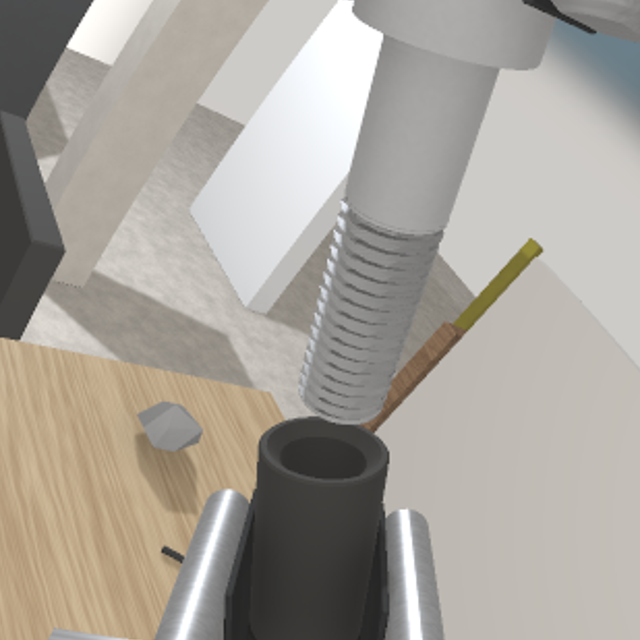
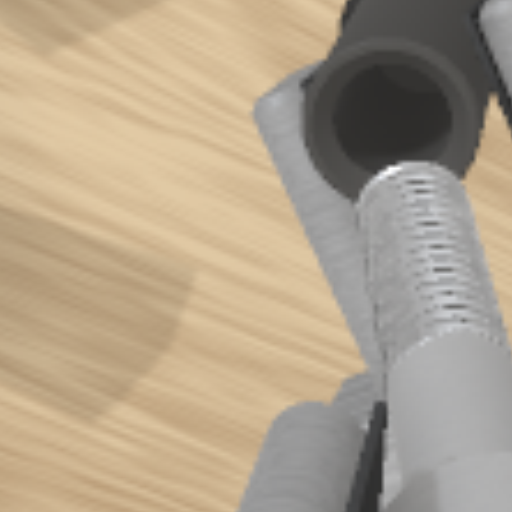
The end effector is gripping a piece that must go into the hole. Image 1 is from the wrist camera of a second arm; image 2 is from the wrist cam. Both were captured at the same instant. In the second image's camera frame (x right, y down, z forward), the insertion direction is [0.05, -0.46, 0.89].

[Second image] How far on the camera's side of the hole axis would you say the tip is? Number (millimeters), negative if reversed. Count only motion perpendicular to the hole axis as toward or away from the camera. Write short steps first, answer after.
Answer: The second image: tip at (412, 208), hole at (390, 126)
The first image: tip at (340, 394), hole at (324, 447)
Let g be the gap along the axis, d the offset away from the second image's camera, and s the offset to the right in the second image
s ≈ 5.0 mm
In the second image it looks 6.9 mm out along the axis: 0.33 g + 0.94 d - 0.04 s = 6.9
In the first image it looks 7.1 mm out along the axis: 0.86 g - 0.37 d - 0.35 s = 7.1
Solving: g = 11.8 mm, d = 3.4 mm
Answer: -3.4
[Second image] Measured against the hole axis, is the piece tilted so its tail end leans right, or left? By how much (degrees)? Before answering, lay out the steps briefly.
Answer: Tip at (412, 208)
30 mm back along its center line: (453, 391)
If it were straight, that would be at (373, 333)
The difference has a component of 96.1 px right
At about 11.64 px/mm, that's 96.1 / 11.64 = 8.3 mm
Its tail end leans asin(8.3 / 30) = 16° that way, so its tip points left
Answer: right, 16°
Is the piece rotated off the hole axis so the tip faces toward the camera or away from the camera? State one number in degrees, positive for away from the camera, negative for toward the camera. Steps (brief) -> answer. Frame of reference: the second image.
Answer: Tip at (412, 208)
30 mm back along its center line: (453, 391)
If it were straight, that would be at (373, 333)
The difference has a component of 35.7 px away from the camera
At about 10.43 px/mm, that's 35.7 / 10.43 = 3.4 mm
Its tail end leans asin(3.4 / 30) = 7° that way, so its tip points toward the camera
Answer: -7
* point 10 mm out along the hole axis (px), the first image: (331, 386)
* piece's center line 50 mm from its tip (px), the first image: (449, 24)
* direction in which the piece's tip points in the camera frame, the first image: [-0.18, 0.64, 0.75]
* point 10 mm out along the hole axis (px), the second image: (377, 157)
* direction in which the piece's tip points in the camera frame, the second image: [-0.17, -0.63, 0.76]
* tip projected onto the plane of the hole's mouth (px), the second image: (424, 170)
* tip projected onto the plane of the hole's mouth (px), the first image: (332, 469)
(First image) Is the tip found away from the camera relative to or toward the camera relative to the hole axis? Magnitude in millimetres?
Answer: toward, 5.9 mm
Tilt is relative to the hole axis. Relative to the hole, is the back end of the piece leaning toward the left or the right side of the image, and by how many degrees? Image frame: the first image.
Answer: Toward the right side, 7 degrees
